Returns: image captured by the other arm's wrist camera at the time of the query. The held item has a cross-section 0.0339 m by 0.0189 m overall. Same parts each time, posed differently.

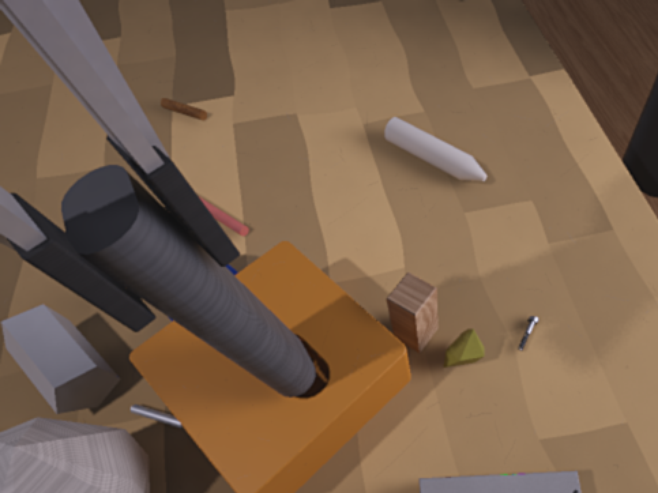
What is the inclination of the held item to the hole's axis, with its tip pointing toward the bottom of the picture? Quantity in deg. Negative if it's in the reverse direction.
2
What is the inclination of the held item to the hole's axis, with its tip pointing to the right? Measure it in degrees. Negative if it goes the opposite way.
11
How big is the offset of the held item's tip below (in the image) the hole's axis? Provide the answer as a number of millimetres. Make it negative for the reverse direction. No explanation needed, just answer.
1
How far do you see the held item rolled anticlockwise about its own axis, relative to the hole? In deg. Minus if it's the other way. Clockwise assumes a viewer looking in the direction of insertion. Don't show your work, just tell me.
-13
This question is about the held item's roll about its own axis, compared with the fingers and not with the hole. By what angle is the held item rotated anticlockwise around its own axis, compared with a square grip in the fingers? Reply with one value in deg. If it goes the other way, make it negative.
-13
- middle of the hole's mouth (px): (295, 365)
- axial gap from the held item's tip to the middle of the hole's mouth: 3 mm

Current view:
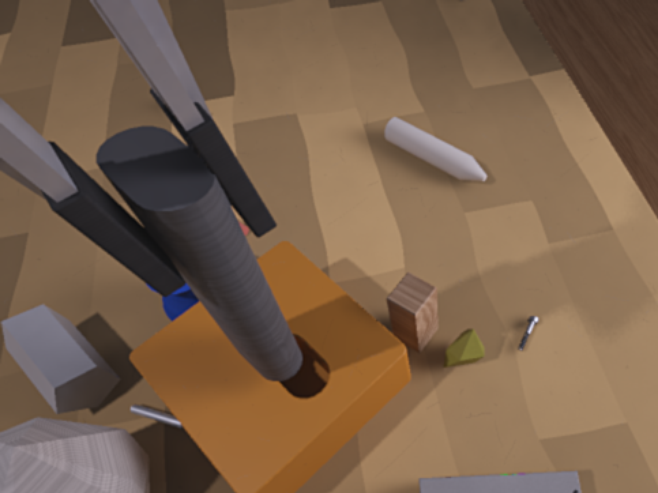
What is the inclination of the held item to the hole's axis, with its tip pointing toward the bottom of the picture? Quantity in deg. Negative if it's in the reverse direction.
3
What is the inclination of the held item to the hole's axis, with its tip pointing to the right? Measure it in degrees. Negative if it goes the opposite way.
-3
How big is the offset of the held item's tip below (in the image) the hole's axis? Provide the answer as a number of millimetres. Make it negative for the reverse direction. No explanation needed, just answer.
-3
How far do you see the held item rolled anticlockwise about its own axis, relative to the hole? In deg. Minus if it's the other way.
2
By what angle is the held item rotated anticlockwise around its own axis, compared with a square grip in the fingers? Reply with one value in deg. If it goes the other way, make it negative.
9
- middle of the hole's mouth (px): (295, 365)
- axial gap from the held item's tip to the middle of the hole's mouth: 10 mm

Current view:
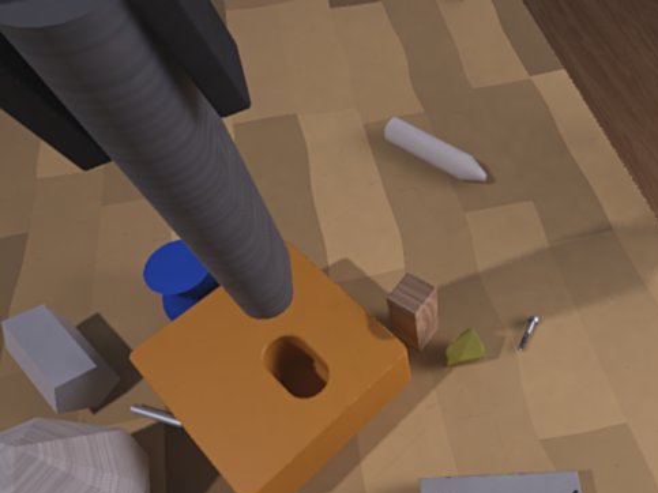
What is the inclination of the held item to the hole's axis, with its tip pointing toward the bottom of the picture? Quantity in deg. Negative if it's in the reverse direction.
-3
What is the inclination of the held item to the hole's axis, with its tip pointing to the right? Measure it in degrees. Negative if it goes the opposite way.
-2
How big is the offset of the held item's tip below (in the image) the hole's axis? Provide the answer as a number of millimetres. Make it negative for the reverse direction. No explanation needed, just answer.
-14
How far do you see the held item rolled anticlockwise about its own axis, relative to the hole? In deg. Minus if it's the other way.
-34
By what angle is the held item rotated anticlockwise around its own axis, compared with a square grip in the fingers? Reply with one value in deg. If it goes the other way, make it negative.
-7
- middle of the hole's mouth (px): (295, 365)
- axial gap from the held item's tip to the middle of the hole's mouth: 51 mm

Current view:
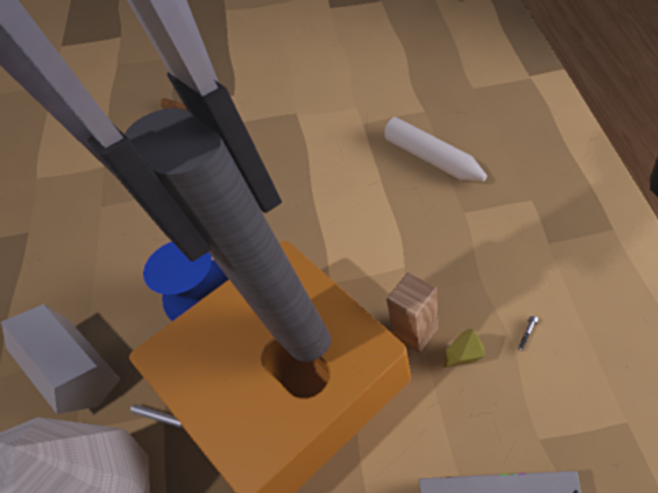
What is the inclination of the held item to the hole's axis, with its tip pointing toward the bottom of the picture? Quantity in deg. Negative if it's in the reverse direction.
6
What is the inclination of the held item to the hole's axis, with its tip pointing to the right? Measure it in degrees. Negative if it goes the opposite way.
4
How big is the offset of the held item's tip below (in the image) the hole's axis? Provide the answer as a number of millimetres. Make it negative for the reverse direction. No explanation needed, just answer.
-13
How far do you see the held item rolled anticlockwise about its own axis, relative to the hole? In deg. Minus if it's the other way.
0
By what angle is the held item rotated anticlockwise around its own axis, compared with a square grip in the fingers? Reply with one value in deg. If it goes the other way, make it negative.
1
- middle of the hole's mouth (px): (295, 365)
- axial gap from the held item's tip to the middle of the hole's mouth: 5 mm

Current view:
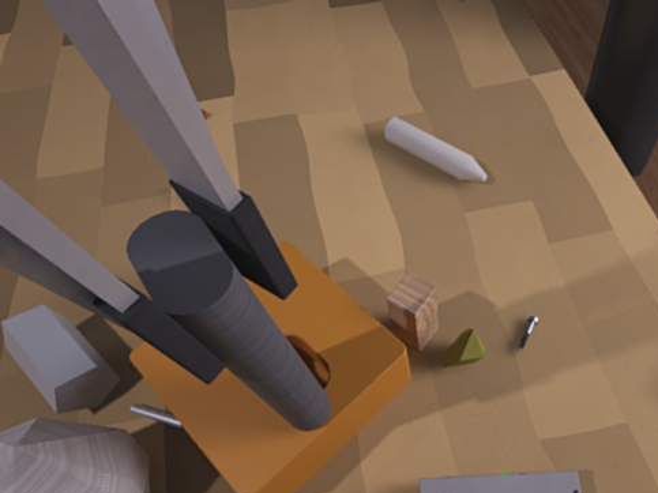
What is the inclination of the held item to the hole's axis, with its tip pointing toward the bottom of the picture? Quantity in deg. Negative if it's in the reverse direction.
1
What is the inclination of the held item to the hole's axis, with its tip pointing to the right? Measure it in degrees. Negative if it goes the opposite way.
1
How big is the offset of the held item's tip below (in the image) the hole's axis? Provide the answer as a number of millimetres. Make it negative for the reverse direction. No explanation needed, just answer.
15
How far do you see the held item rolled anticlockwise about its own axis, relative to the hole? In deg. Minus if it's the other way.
-8
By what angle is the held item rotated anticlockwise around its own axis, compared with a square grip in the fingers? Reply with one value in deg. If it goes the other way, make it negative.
-20
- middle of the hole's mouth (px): (295, 365)
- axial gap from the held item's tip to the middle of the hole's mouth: 1 mm

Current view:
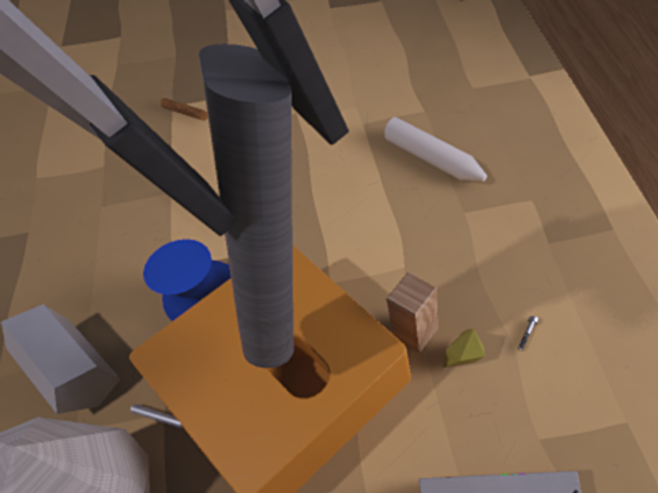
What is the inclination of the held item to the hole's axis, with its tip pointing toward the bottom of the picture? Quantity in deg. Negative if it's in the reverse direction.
16
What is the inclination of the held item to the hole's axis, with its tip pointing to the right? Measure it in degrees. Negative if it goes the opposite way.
-13
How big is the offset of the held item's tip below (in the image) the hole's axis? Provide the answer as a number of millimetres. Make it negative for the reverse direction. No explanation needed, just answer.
-3
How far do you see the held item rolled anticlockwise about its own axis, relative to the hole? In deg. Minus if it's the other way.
-25
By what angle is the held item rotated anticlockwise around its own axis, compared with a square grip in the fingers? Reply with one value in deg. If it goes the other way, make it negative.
-17
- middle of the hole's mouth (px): (295, 365)
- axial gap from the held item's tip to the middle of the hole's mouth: 25 mm

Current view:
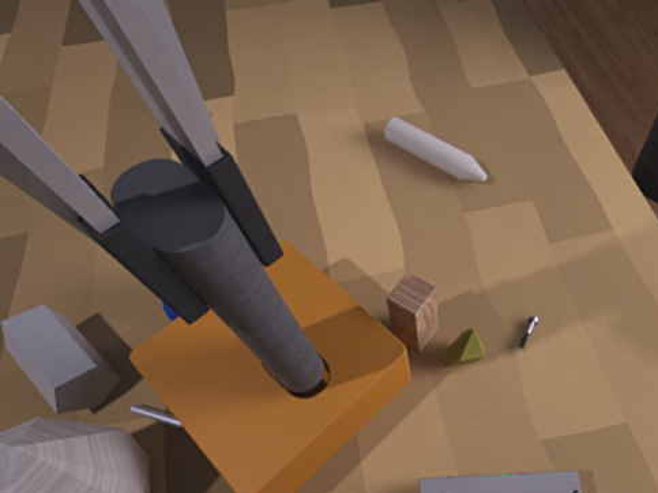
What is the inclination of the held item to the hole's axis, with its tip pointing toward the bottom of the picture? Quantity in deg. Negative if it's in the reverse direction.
0
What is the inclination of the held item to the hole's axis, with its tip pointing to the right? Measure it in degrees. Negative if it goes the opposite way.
0
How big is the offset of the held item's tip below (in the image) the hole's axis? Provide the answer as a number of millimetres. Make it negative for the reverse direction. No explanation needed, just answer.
0
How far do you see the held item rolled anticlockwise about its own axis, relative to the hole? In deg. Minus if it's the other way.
0
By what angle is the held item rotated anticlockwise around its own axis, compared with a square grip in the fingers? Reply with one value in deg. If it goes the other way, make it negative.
0
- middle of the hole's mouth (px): (295, 365)
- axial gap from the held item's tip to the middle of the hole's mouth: 6 mm
